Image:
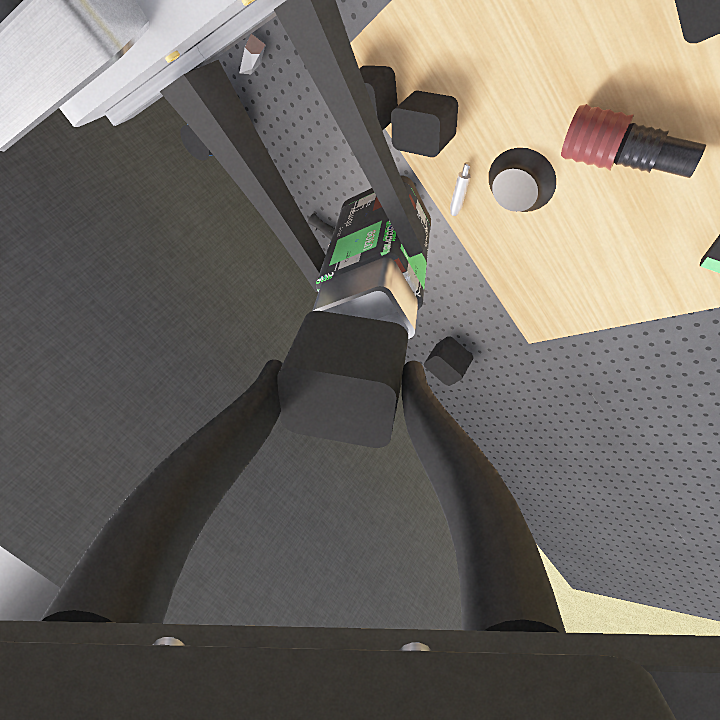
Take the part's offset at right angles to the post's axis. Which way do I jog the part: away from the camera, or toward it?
toward
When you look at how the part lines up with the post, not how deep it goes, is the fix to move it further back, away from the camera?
No
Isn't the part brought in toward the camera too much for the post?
No
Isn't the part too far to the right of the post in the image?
No
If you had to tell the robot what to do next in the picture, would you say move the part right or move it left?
I'd say move it right.
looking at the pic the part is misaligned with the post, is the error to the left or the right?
to the left
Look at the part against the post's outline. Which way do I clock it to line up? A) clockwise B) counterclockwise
B
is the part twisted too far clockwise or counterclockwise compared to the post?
clockwise
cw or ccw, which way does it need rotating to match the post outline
ccw
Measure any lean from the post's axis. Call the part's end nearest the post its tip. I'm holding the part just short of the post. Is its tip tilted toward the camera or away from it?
Away from the camera.
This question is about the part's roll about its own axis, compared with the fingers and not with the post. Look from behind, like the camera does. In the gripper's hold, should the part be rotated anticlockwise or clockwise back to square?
It should be rotated anticlockwise by 4 degrees.
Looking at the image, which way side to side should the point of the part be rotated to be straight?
Left
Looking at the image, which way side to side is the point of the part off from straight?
Right
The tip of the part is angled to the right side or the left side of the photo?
It is angled to the right side.
